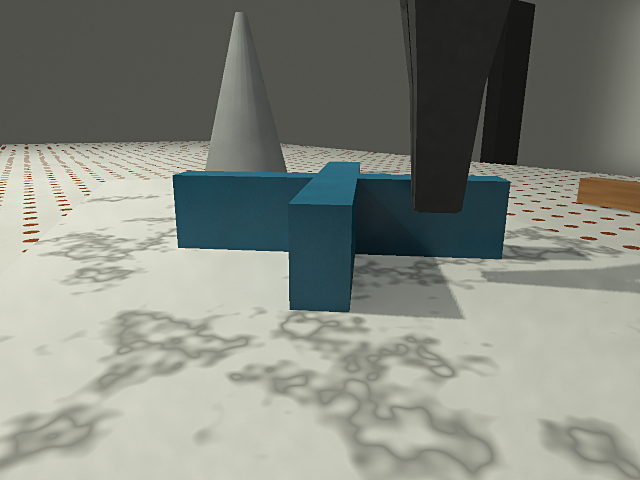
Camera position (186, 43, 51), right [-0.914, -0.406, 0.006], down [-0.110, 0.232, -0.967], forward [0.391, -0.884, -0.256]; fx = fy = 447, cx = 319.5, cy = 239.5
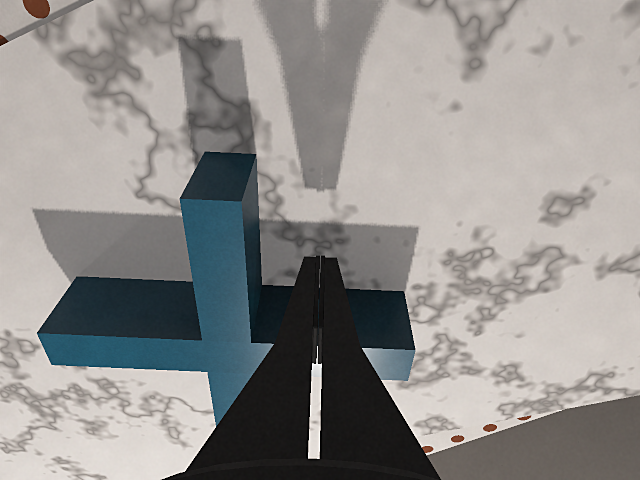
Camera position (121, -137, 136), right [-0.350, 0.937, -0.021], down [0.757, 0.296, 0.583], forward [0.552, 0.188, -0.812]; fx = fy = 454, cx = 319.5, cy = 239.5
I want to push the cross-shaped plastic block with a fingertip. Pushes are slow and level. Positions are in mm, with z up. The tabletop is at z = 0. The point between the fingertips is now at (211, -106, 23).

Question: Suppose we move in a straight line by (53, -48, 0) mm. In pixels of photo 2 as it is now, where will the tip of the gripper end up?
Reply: (147, 338)

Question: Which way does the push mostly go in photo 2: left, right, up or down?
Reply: left

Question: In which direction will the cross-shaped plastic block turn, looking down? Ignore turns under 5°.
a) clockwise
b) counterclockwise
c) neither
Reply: b

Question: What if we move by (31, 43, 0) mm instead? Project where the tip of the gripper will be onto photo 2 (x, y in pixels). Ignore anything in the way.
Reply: (398, 362)

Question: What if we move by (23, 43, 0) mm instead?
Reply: (405, 349)

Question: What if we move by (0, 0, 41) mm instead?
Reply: (316, 377)

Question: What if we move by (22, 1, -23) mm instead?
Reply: (303, 276)

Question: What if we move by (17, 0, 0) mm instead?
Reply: (302, 308)

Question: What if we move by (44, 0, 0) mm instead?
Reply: (279, 355)
